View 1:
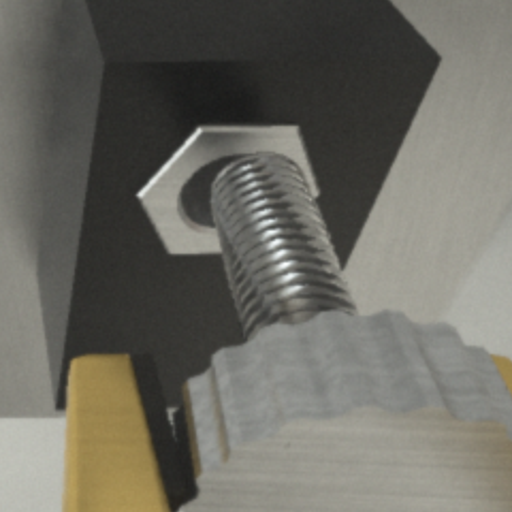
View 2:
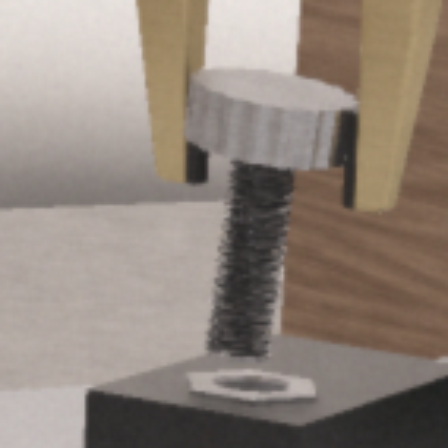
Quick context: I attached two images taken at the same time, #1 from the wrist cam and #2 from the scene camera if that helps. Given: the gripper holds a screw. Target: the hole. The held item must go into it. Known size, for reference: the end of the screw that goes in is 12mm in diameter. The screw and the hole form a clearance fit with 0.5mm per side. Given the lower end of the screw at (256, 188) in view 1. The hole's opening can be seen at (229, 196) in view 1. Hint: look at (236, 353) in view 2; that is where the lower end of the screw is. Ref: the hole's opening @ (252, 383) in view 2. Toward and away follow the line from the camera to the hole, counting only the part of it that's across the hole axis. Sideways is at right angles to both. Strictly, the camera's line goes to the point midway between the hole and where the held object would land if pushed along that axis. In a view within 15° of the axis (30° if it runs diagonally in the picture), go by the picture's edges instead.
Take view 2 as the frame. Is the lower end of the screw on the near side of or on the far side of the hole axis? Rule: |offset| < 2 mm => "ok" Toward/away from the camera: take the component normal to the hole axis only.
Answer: Near side
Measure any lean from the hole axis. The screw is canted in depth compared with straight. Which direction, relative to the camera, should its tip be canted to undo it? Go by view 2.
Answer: Toward the camera
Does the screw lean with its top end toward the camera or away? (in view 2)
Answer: toward
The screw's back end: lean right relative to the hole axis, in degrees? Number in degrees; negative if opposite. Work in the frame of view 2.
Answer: +5
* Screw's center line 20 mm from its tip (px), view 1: (289, 293)
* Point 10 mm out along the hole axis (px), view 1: (249, 243)
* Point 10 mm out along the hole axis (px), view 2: (255, 327)
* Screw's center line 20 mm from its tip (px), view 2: (252, 243)
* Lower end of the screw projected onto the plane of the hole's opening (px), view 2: (234, 388)
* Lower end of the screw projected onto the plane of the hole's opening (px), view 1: (243, 160)
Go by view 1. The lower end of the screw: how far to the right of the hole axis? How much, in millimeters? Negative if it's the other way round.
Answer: +3
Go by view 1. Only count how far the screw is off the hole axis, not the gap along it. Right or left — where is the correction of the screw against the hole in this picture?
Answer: Left
